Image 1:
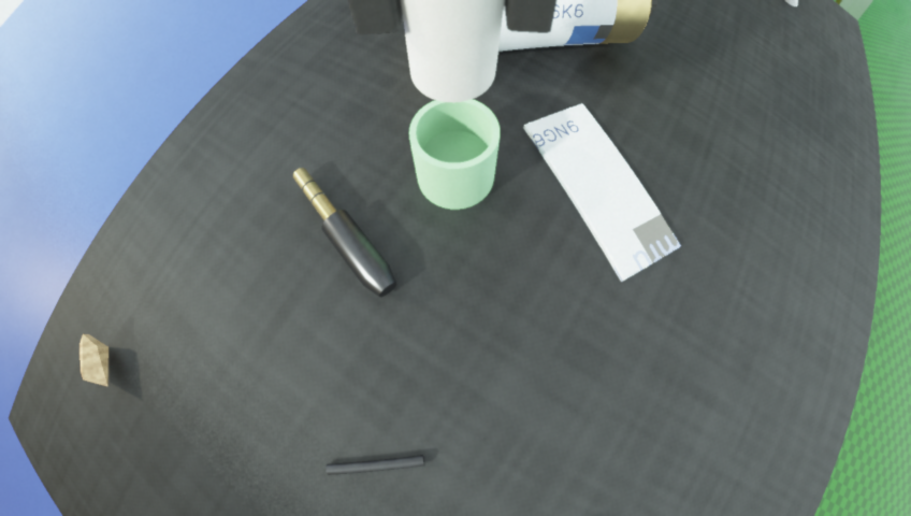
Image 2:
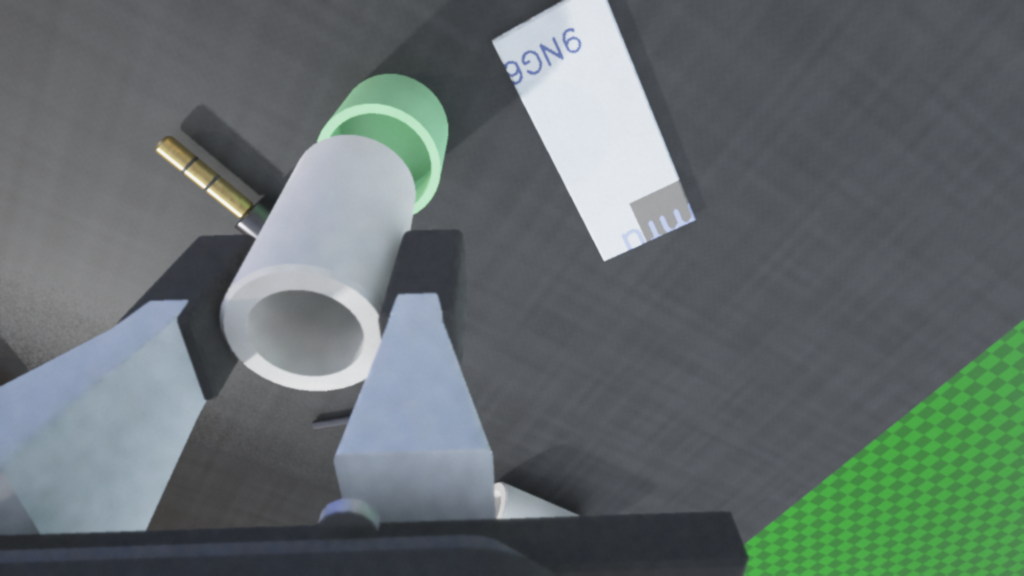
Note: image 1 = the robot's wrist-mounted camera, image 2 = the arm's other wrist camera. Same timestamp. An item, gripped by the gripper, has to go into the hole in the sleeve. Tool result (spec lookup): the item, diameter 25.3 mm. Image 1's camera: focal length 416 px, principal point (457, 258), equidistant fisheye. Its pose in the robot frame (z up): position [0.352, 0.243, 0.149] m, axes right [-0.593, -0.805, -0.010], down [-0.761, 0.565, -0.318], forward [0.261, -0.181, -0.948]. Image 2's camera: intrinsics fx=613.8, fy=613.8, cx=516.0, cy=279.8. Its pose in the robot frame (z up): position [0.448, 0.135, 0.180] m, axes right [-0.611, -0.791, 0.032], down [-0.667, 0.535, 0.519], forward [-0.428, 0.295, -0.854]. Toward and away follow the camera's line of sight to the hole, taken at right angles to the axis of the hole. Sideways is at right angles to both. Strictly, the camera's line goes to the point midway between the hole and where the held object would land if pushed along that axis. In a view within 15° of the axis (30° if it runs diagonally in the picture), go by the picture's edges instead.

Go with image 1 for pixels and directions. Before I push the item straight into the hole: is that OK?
Not yet. Swing the item's rear end 5 degrees further from the camera, pivoting on its tip. Move the item 4.3 mm nearer to the camera. Then push it straight in.
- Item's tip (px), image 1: (453, 69)
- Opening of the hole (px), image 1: (454, 130)
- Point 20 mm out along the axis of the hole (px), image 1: (453, 92)
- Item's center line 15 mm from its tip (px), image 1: (452, 35)
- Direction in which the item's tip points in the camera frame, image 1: [-0.01, 0.24, 0.97]
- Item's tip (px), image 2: (355, 191)
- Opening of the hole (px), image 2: (378, 165)
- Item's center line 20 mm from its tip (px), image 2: (338, 241)
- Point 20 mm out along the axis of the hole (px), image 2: (364, 197)
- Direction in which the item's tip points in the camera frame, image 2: [-0.05, -0.59, 0.81]
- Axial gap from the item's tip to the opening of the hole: 26.3 mm
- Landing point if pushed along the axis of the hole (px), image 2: (375, 149)
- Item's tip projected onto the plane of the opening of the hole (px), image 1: (454, 120)
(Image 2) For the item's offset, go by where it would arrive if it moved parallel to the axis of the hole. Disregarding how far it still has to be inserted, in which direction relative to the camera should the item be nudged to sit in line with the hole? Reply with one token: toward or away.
away
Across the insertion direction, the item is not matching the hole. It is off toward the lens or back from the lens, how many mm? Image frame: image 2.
Toward the lens, 3.7 mm.
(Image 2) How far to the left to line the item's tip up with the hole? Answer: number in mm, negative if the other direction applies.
-2.2
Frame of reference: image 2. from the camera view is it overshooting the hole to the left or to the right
to the left
